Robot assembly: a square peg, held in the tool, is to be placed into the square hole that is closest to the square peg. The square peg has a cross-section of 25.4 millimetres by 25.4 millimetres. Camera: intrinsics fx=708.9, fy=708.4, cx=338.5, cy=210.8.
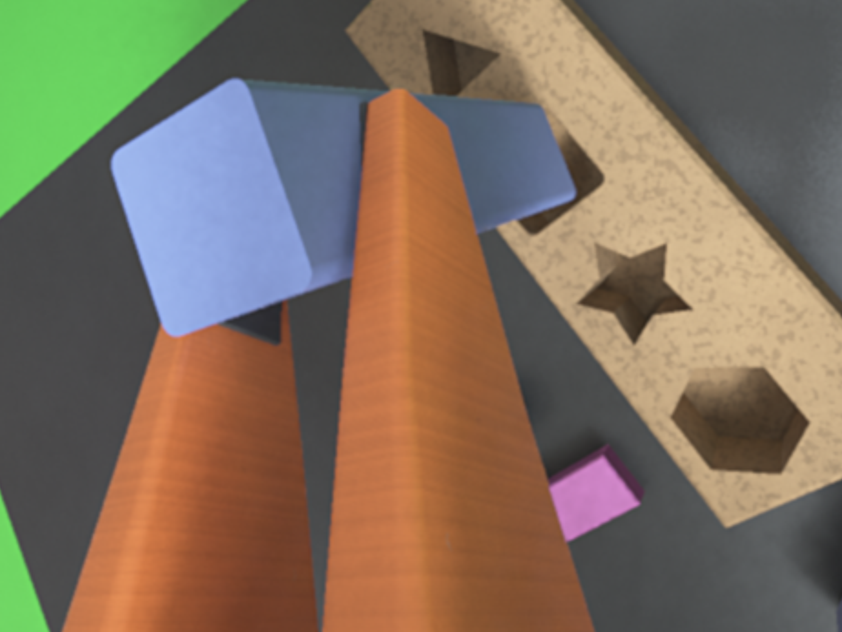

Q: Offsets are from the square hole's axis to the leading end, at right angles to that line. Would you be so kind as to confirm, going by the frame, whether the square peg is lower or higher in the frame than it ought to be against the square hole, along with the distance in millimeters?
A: Higher, 2.3 mm
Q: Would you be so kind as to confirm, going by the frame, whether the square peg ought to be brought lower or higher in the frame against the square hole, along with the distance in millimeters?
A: Lower, 2.3 mm
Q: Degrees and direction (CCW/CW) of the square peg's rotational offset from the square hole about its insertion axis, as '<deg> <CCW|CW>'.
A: 18 CW
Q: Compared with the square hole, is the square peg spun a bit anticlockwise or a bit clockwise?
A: clockwise
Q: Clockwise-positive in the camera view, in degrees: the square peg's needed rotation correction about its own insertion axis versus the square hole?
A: -18°
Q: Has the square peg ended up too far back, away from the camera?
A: Yes
